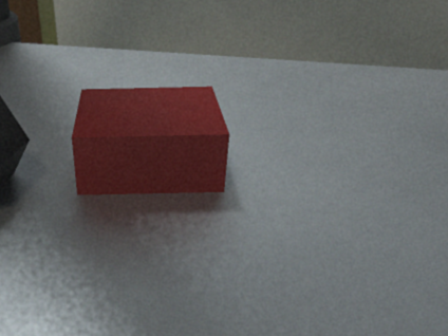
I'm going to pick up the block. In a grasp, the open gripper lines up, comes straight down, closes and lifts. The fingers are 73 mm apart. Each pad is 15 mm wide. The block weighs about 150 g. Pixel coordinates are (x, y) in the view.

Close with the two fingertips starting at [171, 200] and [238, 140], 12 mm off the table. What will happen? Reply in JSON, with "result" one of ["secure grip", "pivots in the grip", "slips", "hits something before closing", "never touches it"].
{"result": "slips"}
